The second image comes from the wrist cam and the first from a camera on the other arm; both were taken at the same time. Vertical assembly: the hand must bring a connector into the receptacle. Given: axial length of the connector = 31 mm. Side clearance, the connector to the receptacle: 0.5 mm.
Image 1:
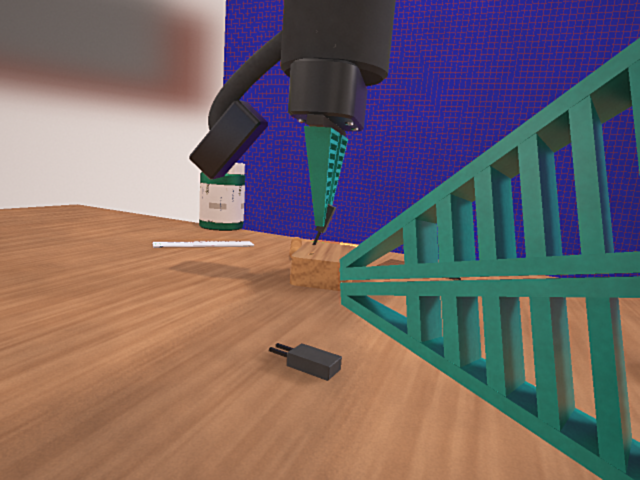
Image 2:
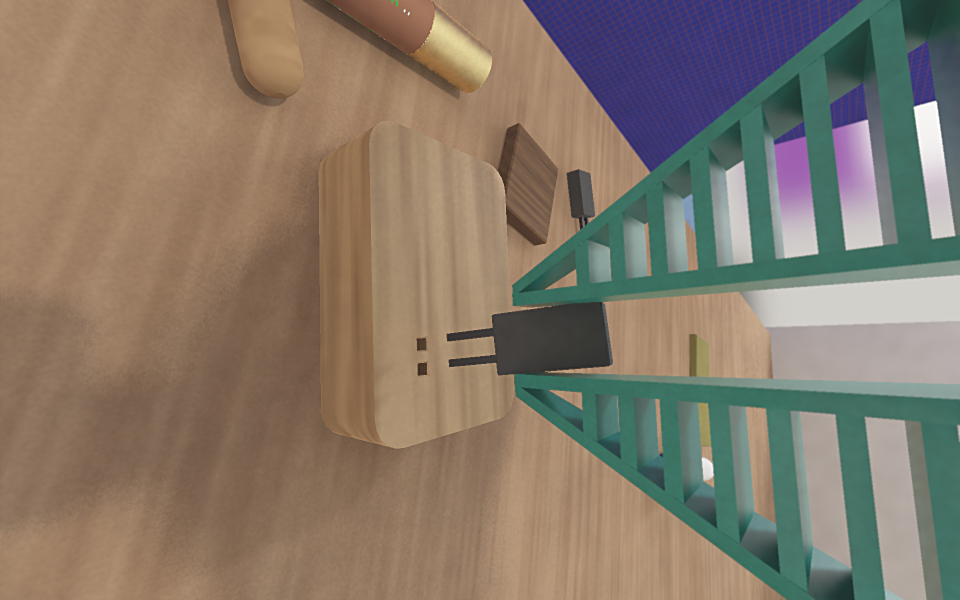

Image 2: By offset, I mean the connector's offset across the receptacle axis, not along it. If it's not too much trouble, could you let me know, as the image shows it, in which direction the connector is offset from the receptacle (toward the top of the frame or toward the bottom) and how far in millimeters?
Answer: Toward the top of the frame, 1.3 mm

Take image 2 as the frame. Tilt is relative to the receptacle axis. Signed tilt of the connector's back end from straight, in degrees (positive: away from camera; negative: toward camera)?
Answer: +19°

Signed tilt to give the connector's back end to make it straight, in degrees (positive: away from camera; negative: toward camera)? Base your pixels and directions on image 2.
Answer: -19°

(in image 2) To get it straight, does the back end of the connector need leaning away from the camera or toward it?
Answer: Toward the camera

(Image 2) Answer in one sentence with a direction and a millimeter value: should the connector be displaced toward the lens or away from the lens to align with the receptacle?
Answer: It should be displaced 1.3 mm toward the lens.

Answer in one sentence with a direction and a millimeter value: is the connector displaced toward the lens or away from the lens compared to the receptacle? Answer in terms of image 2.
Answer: It is displaced 1.3 mm away from the lens.

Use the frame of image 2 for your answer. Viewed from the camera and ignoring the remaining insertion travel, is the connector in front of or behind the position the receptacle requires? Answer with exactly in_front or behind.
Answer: behind

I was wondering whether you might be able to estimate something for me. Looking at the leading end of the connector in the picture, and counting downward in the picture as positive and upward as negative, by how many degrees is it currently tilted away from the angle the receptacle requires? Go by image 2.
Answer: +6°

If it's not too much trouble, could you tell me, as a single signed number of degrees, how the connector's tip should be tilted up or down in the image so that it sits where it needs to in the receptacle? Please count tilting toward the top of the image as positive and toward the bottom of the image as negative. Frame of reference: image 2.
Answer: +6°
